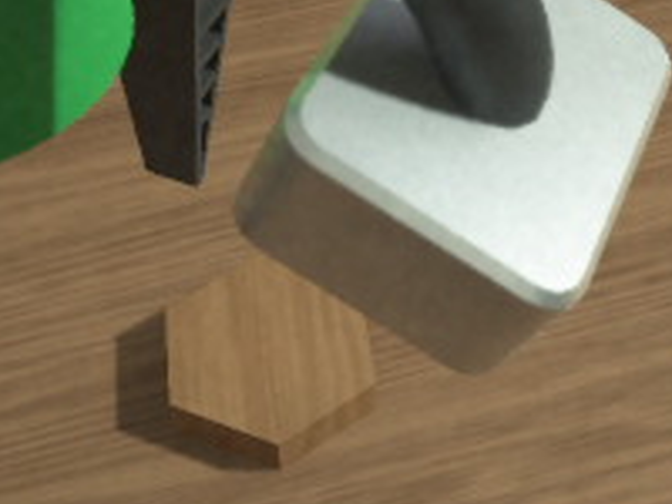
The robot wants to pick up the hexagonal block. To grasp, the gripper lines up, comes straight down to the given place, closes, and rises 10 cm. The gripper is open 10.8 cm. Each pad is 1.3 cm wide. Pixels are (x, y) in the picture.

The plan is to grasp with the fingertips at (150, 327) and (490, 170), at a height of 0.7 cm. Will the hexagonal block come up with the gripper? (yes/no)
no
